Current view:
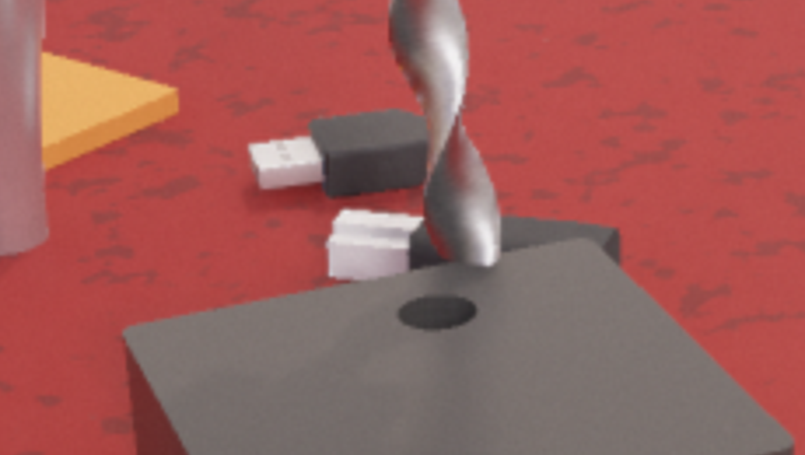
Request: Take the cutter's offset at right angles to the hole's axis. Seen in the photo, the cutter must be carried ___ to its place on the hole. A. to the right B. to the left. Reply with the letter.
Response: B

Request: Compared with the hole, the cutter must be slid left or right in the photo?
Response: Left

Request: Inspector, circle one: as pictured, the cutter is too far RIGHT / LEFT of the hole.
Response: Right

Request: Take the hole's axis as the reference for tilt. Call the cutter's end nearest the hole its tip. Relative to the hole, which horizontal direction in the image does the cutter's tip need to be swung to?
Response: Left

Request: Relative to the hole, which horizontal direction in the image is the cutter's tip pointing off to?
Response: Right

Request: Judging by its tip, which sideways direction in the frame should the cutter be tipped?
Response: Left

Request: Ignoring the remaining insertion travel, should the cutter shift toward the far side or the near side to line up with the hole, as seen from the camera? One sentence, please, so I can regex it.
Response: It should shift toward the near side.

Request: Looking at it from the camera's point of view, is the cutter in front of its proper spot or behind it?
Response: behind

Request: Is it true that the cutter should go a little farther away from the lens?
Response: No
